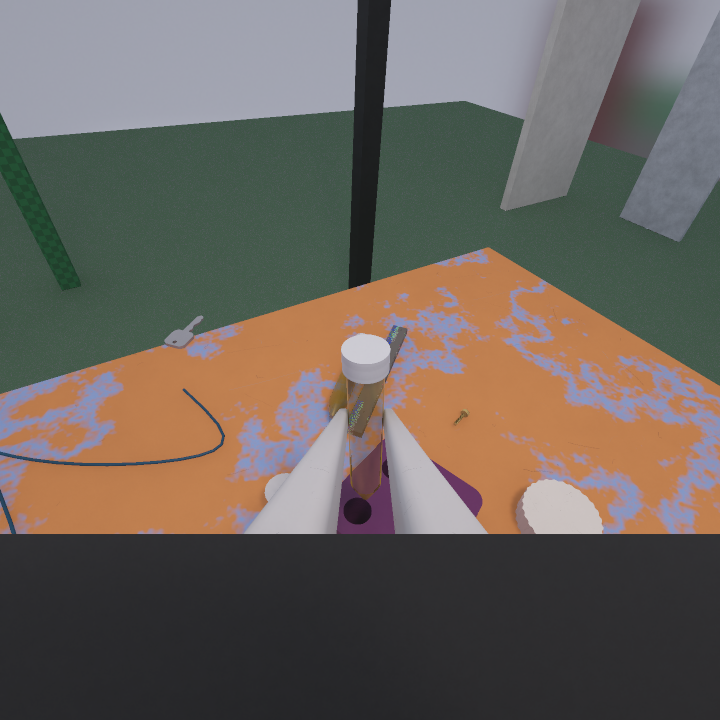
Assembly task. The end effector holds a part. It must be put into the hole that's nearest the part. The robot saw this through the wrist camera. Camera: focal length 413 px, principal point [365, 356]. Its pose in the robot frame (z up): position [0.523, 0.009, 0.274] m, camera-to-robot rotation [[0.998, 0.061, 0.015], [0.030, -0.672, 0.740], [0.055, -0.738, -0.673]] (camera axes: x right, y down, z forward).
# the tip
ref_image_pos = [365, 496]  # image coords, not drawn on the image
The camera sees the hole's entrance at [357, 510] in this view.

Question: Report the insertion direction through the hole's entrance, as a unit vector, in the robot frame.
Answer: [0.00, 0.00, -1.00]
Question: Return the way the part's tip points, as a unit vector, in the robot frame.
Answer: [0.06, -0.07, -1.00]
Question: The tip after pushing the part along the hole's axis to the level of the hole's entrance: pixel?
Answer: [363, 515]
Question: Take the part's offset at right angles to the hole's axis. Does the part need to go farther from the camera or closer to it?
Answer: Farther from the camera, by 2.4 mm.
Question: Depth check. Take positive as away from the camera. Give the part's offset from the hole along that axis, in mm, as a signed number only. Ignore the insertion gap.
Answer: -2.4
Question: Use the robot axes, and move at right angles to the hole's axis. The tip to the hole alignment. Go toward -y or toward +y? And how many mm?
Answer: 2.6 mm +y
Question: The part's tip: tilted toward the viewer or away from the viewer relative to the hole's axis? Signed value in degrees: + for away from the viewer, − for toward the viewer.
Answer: -4
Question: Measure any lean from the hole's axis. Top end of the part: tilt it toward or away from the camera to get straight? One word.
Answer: toward
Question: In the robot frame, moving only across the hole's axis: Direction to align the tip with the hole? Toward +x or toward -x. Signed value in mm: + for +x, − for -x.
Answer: -3.7
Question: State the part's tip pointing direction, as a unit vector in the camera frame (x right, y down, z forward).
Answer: [0.00, 0.78, 0.62]
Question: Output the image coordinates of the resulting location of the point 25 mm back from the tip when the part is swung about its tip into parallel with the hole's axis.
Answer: [368, 471]
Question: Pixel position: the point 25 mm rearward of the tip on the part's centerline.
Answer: [365, 468]
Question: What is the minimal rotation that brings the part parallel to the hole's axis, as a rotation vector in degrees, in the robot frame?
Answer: [4, 3, 0]
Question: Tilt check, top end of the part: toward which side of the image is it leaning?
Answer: Left
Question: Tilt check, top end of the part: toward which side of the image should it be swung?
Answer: Right
